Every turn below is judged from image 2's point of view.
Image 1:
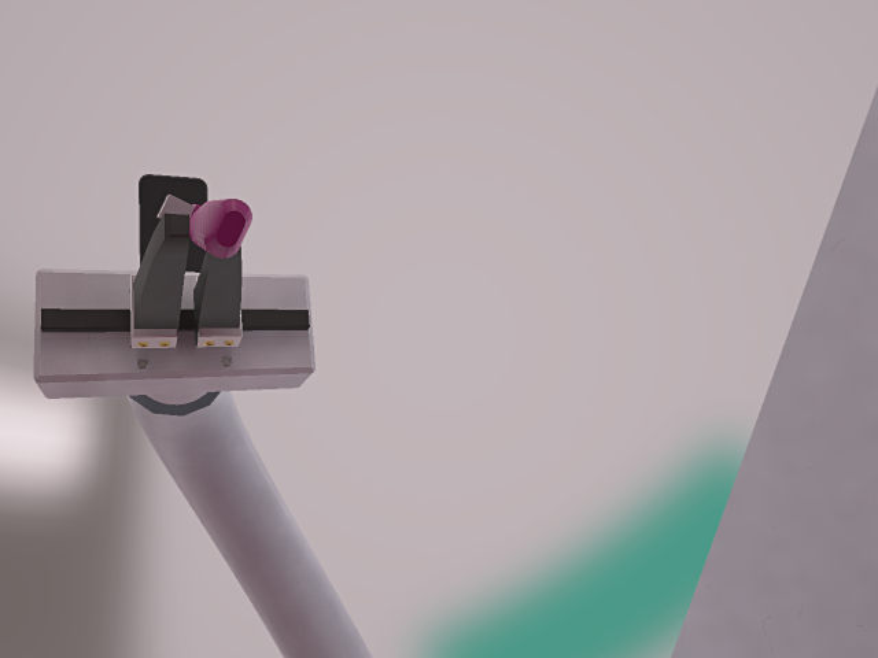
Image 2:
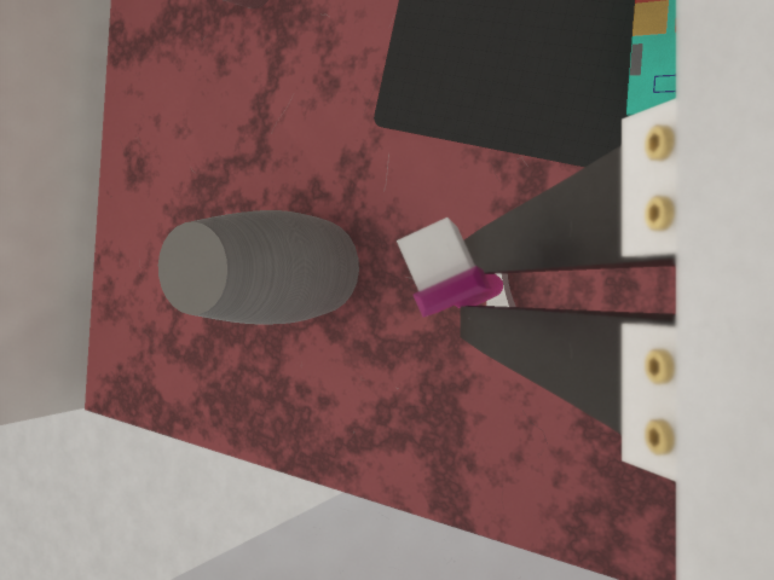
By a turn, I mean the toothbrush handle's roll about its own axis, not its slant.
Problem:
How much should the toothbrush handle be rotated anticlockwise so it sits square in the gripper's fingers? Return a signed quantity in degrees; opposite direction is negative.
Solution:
-24
